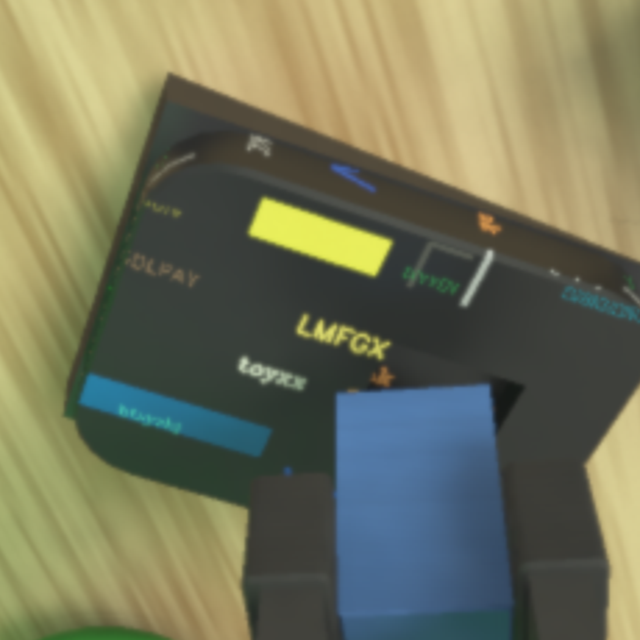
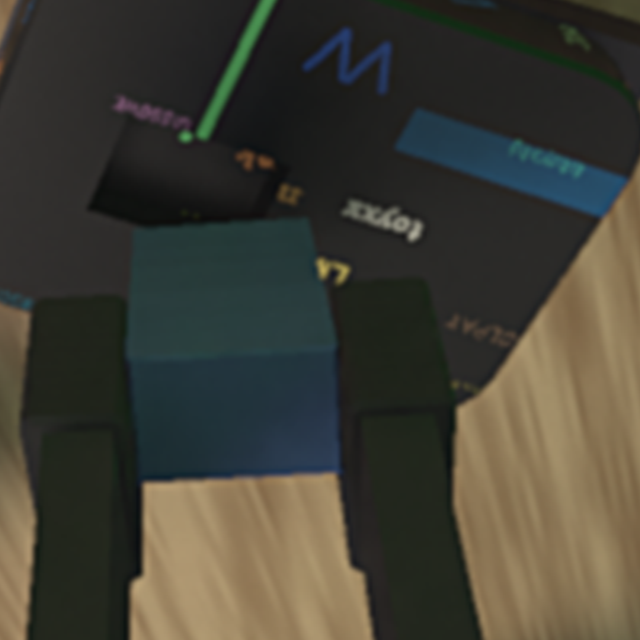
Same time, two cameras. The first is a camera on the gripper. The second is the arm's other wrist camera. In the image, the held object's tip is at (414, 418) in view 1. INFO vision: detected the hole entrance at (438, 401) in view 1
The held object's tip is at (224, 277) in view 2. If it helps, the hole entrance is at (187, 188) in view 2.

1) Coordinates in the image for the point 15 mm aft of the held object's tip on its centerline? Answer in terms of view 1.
(420, 523)

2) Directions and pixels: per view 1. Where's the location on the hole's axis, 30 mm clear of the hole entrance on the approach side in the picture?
(450, 572)

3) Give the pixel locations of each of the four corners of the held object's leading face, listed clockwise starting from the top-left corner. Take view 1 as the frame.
(336, 391), (488, 382), (488, 443), (344, 451)

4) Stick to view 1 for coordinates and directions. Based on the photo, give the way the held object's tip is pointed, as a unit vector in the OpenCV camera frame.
[0.01, -0.75, 0.66]

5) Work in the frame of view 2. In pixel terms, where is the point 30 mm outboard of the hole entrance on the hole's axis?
(199, 375)

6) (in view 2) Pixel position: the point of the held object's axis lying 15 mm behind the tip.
(229, 342)

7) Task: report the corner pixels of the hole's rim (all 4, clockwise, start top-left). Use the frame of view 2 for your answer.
(128, 114), (292, 167), (243, 258), (85, 210)

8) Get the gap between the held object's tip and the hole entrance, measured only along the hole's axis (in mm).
9

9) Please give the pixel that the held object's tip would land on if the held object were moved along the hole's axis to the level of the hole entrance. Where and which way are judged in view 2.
(219, 225)

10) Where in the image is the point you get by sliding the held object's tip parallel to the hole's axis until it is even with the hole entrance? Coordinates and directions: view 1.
(412, 371)

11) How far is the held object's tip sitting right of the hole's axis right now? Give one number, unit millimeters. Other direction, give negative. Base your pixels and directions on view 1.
-3

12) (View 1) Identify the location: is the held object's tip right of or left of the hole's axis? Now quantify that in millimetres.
3 mm left

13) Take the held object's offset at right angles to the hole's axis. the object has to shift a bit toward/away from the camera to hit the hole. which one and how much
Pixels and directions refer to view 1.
away, 5 mm

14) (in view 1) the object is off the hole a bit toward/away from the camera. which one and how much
toward, 5 mm

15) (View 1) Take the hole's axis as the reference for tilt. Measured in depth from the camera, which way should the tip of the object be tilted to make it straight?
Away from the camera

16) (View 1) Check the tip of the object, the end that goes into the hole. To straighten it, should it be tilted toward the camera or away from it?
Away from it

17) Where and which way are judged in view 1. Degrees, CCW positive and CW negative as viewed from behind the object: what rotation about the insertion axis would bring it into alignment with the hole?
-26°

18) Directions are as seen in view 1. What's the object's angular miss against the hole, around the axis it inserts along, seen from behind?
26 degrees counterclockwise

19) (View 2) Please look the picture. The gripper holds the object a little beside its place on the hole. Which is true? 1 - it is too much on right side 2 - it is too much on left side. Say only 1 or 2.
1

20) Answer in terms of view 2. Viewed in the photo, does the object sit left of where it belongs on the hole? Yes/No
No

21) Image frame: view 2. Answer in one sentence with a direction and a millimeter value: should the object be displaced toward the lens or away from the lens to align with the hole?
It should be displaced 5 mm toward the lens.

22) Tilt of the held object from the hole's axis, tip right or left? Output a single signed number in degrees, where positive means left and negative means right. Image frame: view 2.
0
